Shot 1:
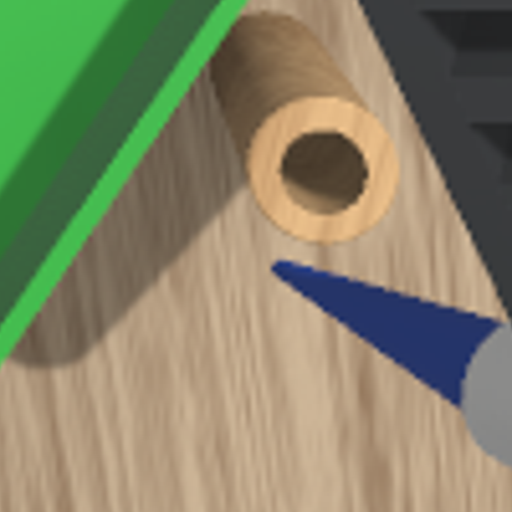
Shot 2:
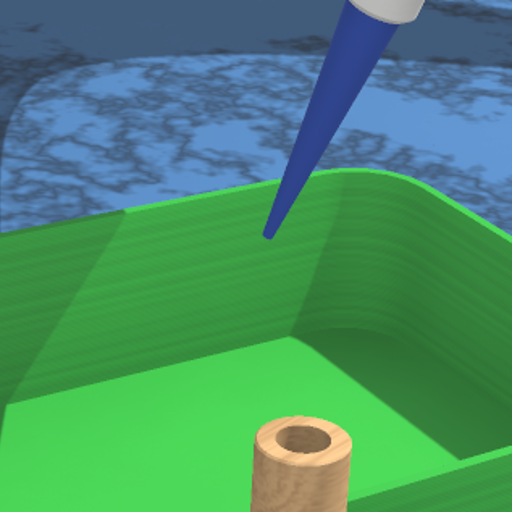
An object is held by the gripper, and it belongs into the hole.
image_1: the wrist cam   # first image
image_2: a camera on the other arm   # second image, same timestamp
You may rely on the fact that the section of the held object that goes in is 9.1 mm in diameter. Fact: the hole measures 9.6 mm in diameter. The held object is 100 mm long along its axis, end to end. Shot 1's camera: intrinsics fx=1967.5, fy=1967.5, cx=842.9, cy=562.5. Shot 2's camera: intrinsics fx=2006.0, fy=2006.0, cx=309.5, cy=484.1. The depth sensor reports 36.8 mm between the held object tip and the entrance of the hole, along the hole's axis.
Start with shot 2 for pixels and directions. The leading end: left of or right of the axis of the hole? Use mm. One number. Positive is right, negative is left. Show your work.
Leading end at [267, 236], hole at [303, 439]
Gap along the axis ≈ 36.8 mm
Pushed straight in, it lands at [256, 432]
Its miss has a component of 47.0 px left
Scale that way ≈ 5.84 px/mm
Offset = 47.0 / 5.84 = 8.0 mm
Answer: -8.0
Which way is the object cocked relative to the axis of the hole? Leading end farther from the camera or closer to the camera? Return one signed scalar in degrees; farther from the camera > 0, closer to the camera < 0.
7
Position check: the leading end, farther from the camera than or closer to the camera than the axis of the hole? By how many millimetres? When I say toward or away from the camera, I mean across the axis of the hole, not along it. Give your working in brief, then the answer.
Shot 2: leading end at [267, 236], hole at [303, 439]
Shot 1: leading end at [281, 268], hole at [324, 172]
Let g be the gap along the axis, d the offset away from shot 2's camera, and s the offset to the right in shot 2
s ≈ -8.0 mm
In shot 2 it looks 32.4 mm out along the axis: 0.87 g + 0.5 d + 0.01 s = 32.4
In shot 1 it looks 6.2 mm out along the axis: 0.22 g - 0.97 d + 0.09 s = 6.2
Solving: g = 36.7 mm, d = 1.2 mm
Answer: 1.2 mm farther
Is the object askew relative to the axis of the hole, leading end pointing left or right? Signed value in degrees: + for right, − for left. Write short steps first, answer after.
Leading end at [267, 236]
30 mm back along its center line: [340, 81]
If it were straight, that would be at [277, 57]
The difference has a component of 64.3 px right
At about 6.51 px/mm, that's 64.3 / 6.51 = 9.9 mm
Its back end leans asin(9.9 / 30) = 19° that way, so its leading end points left
Answer: -19
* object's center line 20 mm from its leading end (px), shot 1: [381, 317]
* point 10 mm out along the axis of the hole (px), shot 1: [334, 191]
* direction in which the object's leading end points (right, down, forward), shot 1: [-0.64, -0.32, 0.70]
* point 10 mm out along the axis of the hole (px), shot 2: [306, 387]
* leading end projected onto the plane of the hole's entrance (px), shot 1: [251, 188]
